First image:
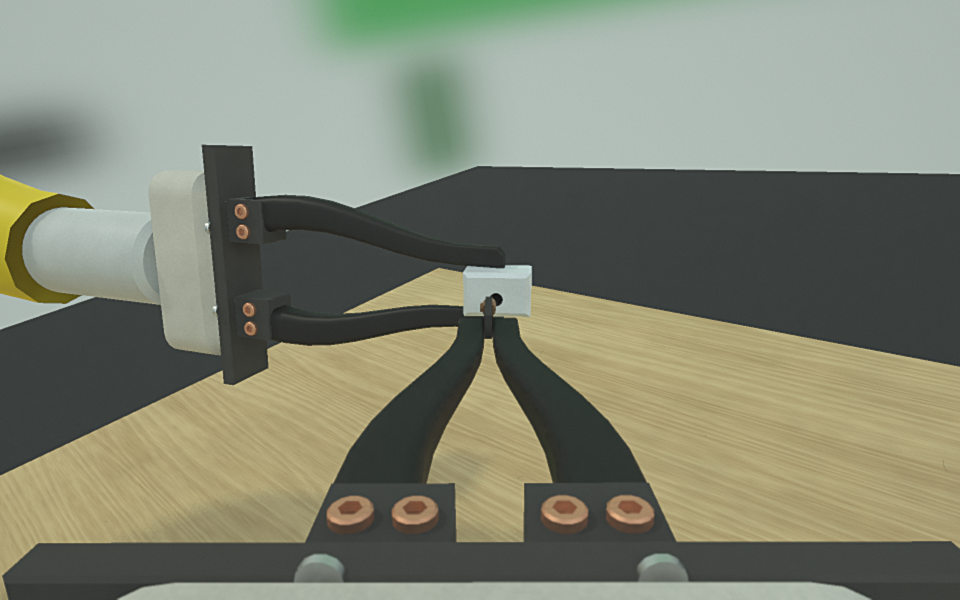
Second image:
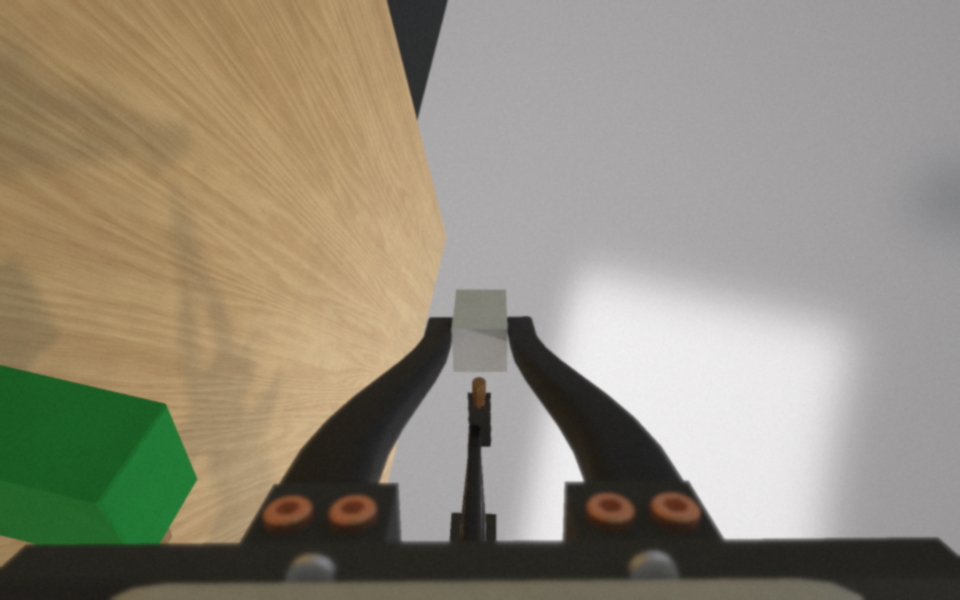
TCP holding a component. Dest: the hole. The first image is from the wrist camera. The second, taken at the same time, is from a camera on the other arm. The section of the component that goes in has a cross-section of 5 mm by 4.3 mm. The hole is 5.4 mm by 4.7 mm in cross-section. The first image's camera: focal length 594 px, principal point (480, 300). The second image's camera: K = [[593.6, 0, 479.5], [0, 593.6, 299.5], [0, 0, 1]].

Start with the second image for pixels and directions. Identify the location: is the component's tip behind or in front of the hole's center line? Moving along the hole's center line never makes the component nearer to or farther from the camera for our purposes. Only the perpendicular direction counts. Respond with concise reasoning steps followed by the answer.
The second image: tip at (478, 381), hole at (476, 354)
The first image: tip at (489, 303), hole at (496, 299)
Let g be the gap along the axis, d the offset away from the second image's camera, and s the offset to the right in the second image
s ≈ 0.6 mm
In the second image it looks 8.5 mm out along the axis: 0.83 g - 0.56 d = 8.5
In the first image it looks -1.7 mm across the axis (right is positive): 0.96 d - 0.27 s = -1.7
Solving: g = 9.2 mm, d = -1.6 mm
So: In front
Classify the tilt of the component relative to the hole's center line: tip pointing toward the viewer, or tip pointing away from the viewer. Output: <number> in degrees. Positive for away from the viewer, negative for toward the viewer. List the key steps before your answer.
Tip at (478, 381)
10 mm back along its center line: (479, 405)
If it were straight, that would be at (479, 406)
The difference has a component of 1.5 px away from the viewer
At about 2.02 px/mm, that's 1.5 / 2.02 = 0.7 mm
Its rear end leans asin(0.7 / 10) = 4° that way, so its tip points toward the viewer
So: -4
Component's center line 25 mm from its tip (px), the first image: (488, 324)
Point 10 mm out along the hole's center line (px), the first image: (493, 306)
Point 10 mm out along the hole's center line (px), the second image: (476, 380)
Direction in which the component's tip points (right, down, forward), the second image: [-0.02, -0.84, -0.55]
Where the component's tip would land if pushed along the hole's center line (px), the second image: (478, 356)
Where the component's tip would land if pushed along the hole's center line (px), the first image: (491, 297)
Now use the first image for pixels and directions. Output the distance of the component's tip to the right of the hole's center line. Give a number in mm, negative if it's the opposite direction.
-1.6
